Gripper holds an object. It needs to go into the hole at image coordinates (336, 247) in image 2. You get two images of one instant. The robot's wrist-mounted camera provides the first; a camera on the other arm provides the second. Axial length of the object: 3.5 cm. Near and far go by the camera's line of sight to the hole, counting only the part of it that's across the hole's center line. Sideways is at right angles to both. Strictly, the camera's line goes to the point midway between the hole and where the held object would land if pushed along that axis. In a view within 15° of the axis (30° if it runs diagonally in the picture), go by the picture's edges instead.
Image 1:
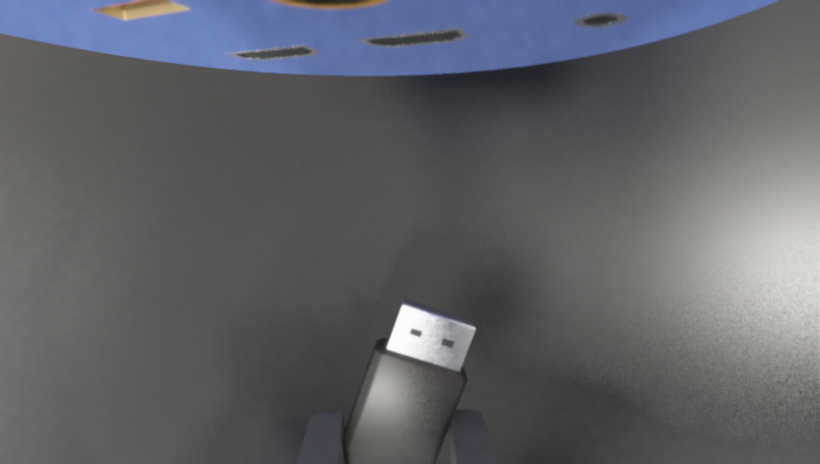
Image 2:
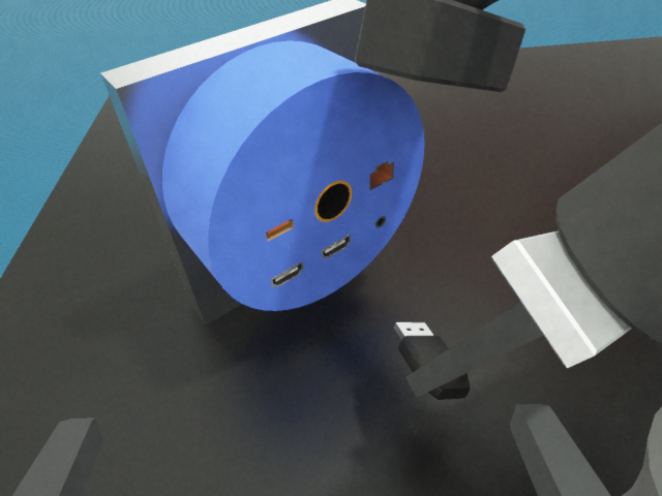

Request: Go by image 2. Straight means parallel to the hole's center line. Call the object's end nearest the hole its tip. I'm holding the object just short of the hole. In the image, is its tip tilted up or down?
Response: Up

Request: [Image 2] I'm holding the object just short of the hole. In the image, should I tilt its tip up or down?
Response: Down

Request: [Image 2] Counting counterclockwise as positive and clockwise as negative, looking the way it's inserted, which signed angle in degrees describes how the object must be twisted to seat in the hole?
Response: 26°

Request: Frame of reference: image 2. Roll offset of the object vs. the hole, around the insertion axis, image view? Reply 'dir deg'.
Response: cw 26

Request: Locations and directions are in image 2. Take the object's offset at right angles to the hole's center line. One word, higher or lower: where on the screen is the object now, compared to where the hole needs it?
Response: lower

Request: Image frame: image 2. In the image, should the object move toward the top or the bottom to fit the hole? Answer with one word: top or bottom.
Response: top

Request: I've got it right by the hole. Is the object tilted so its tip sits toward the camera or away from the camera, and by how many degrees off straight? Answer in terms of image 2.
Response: Tip away from the camera, 16°

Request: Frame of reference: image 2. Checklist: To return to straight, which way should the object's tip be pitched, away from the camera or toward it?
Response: The tip should be pitched 16° toward the camera.

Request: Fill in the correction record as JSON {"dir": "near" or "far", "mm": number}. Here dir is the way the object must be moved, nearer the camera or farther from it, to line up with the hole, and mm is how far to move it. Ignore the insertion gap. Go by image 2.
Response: {"dir": "near", "mm": 9.6}

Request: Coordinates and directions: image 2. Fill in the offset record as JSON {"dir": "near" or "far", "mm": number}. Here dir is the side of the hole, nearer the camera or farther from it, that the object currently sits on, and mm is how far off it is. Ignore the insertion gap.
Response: {"dir": "far", "mm": 9.6}

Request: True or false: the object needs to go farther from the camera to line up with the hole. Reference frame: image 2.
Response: False
